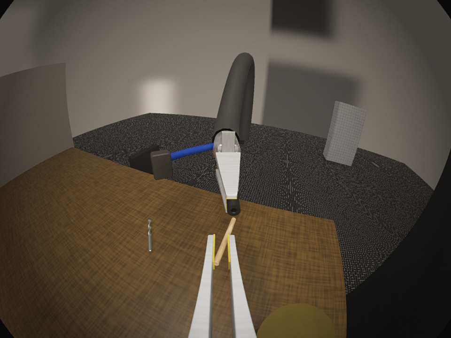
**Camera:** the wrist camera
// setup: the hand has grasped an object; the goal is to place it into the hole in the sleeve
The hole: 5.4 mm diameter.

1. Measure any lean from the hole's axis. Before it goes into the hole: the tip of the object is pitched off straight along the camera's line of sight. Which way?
Away from the lens
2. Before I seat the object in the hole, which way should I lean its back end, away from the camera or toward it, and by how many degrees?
Away from the camera, by 10 degrees.
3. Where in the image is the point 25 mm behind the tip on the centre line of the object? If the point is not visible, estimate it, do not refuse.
[227, 234]
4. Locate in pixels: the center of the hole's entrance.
[233, 210]
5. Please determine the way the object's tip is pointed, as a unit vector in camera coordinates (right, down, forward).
[0.25, -0.27, 0.93]
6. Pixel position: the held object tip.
[233, 219]
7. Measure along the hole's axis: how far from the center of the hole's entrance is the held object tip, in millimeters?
8 mm
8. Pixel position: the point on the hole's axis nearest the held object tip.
[234, 215]
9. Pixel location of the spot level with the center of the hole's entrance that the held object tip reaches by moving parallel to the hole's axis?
[233, 214]
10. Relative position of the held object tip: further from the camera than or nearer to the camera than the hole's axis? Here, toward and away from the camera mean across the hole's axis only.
further
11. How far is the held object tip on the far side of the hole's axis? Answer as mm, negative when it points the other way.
4
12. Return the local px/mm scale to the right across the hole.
1.0
